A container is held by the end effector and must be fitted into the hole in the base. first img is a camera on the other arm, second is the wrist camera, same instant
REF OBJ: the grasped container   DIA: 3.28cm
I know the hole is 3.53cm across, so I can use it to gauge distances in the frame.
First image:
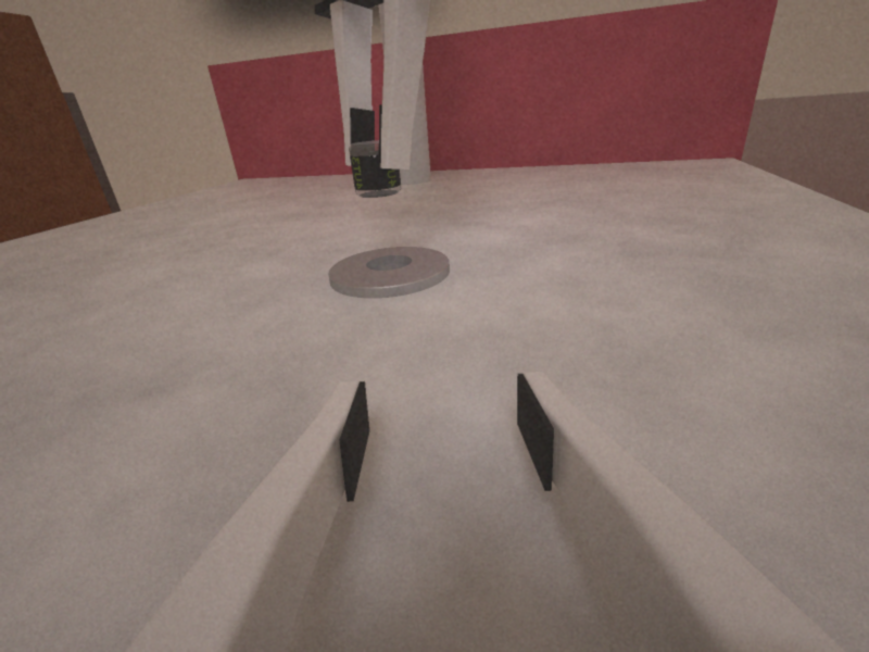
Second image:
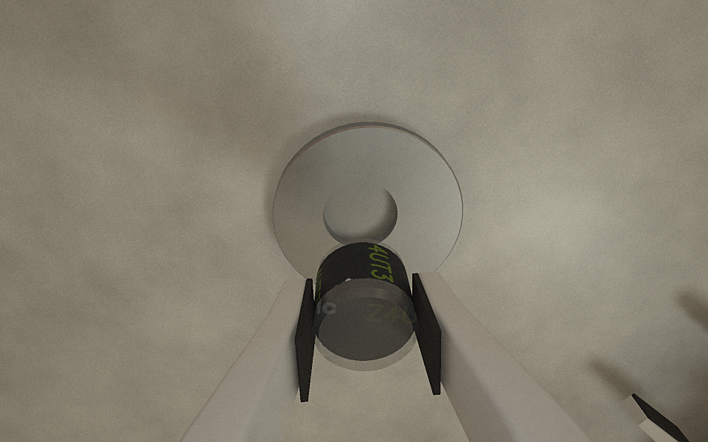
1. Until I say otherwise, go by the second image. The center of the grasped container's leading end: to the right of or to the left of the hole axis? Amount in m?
left, 0.0018 m
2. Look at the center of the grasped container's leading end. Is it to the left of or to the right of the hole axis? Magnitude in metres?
left, 0.0018 m
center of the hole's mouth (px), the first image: (389, 262)
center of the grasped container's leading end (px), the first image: (378, 193)
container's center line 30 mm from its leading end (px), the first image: (373, 148)
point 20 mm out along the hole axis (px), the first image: (385, 236)
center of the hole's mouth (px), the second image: (360, 215)
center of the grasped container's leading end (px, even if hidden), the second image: (361, 274)
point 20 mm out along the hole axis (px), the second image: (362, 235)
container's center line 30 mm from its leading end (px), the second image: (365, 327)
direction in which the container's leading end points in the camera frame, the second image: [-0.03, -0.45, 0.89]
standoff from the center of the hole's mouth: 0.0509 m
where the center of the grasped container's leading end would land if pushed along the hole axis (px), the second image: (356, 215)
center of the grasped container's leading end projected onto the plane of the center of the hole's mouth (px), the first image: (387, 262)
